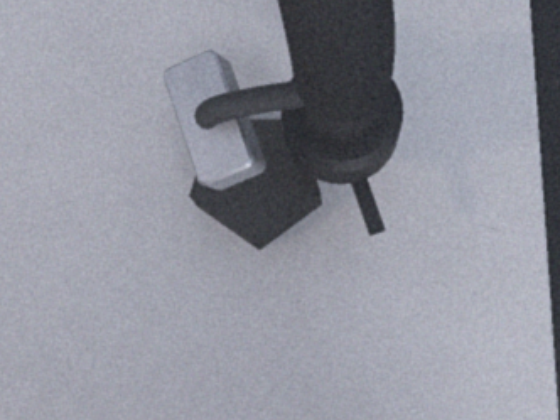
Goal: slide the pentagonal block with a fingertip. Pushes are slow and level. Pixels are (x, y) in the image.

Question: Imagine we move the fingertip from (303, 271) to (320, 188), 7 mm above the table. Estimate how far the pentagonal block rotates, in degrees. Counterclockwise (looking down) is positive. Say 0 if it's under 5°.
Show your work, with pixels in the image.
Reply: In the image, it goes mostly up.
The center of mass is at (257, 179). Projected to the push's height, it's at (258, 183).
The push's line passes right of the center of mass.
Pushing up, right of the center of mass, turns it counterclockwise.
Answer: 33
